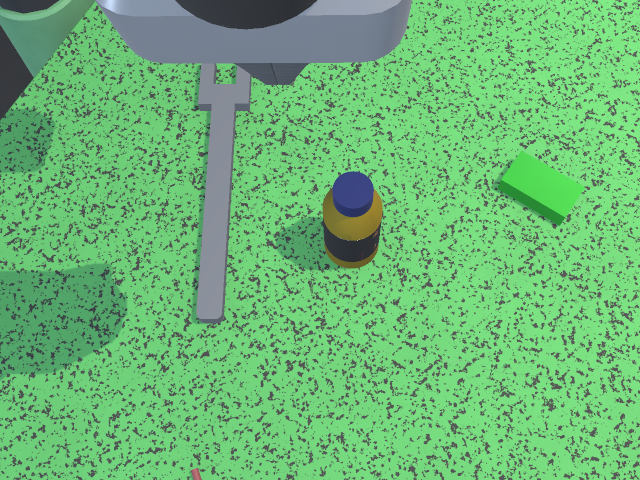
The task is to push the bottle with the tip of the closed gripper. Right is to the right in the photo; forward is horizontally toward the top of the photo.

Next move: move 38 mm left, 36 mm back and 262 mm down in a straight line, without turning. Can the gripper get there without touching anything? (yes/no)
yes
